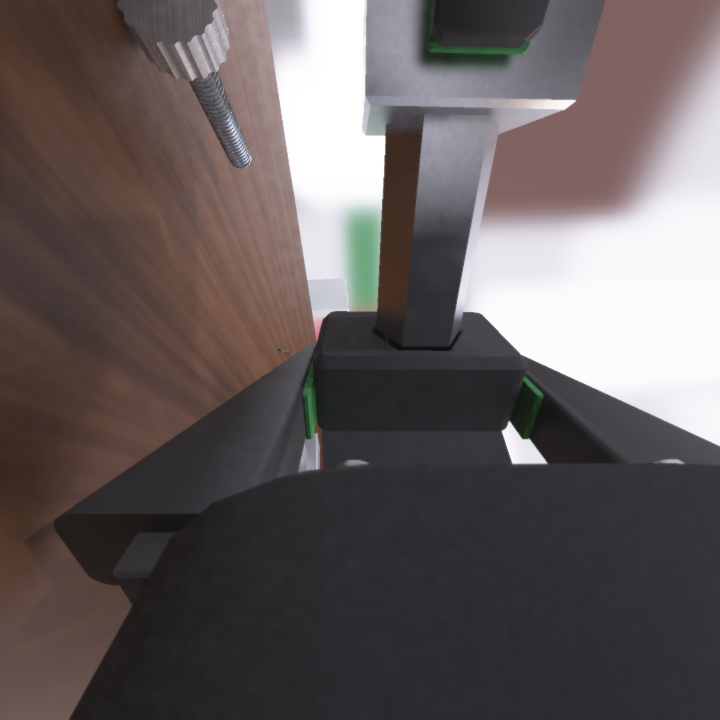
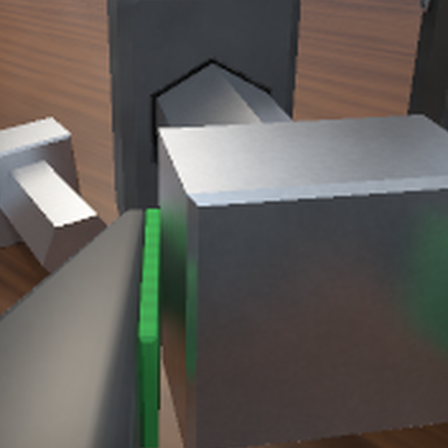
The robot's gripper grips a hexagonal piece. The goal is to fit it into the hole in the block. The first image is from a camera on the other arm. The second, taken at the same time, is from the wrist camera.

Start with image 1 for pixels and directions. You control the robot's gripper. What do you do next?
It's lined up and straight, so push it straight in.
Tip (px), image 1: [418, 329]
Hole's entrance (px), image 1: [416, 330]
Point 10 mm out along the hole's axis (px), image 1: [420, 298]
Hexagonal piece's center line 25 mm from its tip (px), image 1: [428, 239]
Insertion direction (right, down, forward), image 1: [-0.01, 0.87, 0.49]
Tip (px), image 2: [211, 126]
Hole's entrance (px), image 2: [211, 127]
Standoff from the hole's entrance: 0.4 mm
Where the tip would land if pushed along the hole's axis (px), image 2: [211, 125]
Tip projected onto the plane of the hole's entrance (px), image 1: [417, 330]
